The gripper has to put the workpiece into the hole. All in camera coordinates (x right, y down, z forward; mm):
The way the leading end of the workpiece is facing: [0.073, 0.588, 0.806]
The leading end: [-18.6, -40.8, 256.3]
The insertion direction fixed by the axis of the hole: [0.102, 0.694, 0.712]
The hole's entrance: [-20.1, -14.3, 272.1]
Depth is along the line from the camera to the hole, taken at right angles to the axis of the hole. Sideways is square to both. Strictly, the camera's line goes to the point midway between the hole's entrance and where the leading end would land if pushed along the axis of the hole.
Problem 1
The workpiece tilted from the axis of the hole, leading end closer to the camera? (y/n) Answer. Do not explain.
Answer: No

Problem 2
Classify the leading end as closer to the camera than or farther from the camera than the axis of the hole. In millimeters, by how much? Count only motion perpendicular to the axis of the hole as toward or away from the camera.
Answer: Farther, 7.1 mm

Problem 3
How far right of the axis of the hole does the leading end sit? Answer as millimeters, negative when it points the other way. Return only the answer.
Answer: 5.8
